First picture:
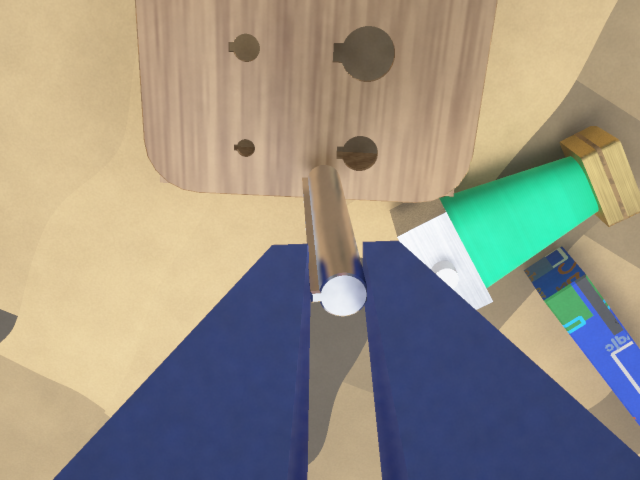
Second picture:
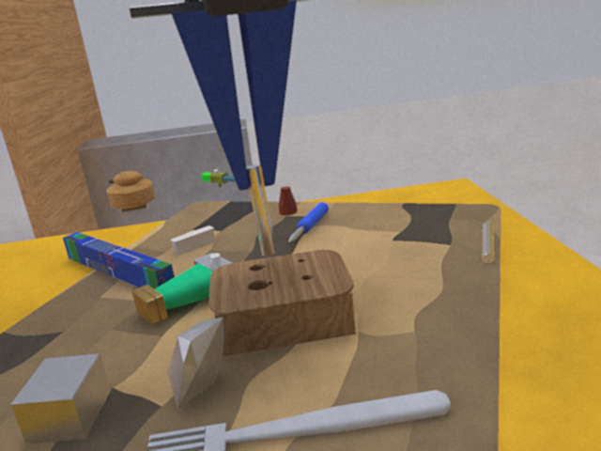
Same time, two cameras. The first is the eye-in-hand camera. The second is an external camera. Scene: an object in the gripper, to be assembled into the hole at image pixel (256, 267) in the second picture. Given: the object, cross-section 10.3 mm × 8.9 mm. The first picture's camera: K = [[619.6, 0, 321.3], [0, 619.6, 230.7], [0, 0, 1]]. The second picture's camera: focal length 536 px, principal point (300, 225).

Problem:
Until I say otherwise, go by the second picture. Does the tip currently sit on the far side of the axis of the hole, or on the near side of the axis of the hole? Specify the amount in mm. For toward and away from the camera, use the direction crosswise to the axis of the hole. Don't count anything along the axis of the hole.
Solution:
Far side, 6 mm
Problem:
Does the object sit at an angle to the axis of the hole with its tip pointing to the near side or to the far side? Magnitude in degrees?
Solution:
Far side, 0.6°
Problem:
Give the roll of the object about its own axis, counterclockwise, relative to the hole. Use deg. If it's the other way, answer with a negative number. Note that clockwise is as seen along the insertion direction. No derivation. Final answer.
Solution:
5.3
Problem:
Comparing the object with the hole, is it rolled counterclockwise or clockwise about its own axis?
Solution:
Counterclockwise
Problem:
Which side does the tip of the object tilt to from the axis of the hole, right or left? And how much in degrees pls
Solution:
Right, 2.4°
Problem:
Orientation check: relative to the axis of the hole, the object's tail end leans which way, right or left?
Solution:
Left
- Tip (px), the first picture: (323, 180)
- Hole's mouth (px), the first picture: (359, 153)
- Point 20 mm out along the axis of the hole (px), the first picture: (365, 177)
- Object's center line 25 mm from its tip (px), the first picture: (329, 214)
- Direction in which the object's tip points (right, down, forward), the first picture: [-0.05, -0.40, 0.92]
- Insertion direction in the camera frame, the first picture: [-0.01, -0.41, 0.91]
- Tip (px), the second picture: (268, 253)
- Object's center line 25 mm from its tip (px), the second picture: (262, 220)
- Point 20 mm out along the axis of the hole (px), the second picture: (252, 241)
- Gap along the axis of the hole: 6 mm
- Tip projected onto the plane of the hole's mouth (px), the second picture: (269, 261)
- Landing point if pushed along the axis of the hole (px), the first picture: (323, 172)
